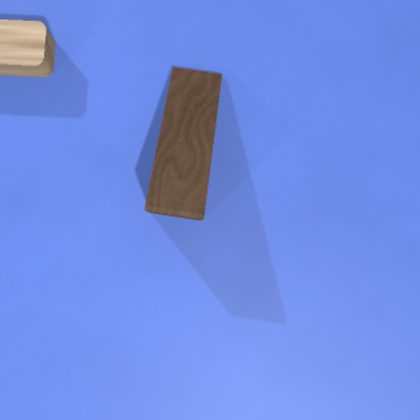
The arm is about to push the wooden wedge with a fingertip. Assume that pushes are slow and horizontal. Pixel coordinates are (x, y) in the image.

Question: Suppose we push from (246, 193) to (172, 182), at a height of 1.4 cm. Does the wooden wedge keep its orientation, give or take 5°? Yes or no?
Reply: No
